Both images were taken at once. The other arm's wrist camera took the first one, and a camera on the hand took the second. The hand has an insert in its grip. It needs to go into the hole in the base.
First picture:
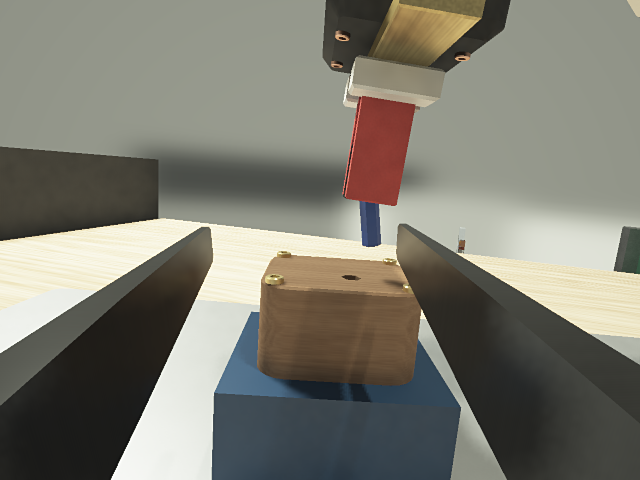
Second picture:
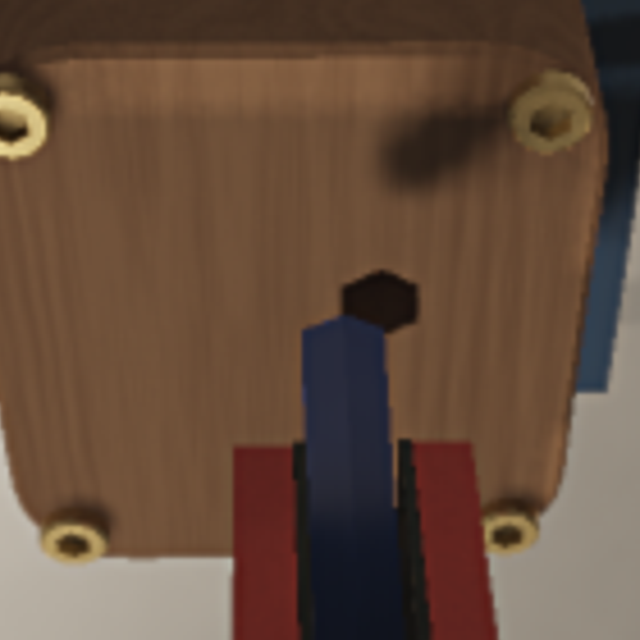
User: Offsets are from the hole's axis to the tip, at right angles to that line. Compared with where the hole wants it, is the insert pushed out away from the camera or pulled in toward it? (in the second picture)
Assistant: Pulled in
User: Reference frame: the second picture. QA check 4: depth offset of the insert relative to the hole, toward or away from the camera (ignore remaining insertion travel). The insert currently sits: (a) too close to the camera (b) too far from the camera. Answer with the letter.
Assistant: a
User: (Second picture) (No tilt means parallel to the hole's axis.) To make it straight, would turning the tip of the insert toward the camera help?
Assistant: No
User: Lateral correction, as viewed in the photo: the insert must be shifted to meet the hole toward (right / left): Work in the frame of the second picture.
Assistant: Right
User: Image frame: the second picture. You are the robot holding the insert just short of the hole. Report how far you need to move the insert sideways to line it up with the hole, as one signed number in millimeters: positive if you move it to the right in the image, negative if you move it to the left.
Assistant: +3.4 mm
